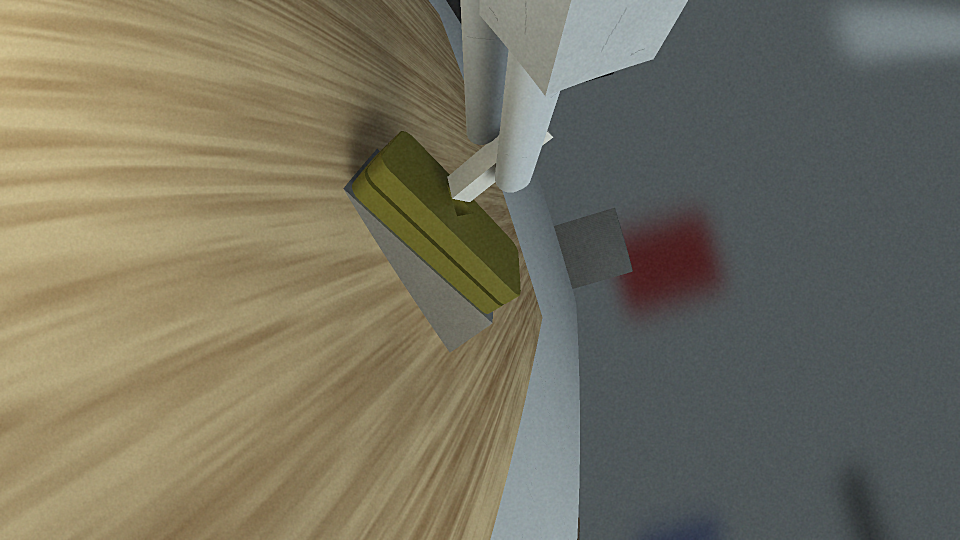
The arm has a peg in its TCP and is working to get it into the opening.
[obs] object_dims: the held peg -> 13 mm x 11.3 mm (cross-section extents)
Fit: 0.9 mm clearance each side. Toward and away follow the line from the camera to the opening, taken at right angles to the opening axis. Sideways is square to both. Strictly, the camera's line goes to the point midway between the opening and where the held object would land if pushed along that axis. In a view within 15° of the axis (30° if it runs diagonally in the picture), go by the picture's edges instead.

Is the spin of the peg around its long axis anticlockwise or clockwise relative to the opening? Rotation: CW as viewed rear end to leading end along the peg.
Clockwise

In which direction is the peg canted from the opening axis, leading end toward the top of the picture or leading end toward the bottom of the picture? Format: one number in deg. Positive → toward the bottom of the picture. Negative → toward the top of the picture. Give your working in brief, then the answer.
Leading end at x=456, y=192
10 mm back along its center line: x=476, y=176
If it were straight, that would be at x=476, y=176
The difference has a component of 0.8 px toward the top of the picture
At about 2.73 px/mm, that's 0.8 / 2.73 = 0.3 mm
Its rear end leans asin(0.3 / 10) = 2° that way, so its leading end points toward the bottom of the picture
Final answer: 2

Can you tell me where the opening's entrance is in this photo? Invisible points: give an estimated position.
x=459, y=204

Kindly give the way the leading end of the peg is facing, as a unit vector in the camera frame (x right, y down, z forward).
[-0.74, 0.52, 0.42]

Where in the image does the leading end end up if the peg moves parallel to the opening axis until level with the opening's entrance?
x=452, y=195
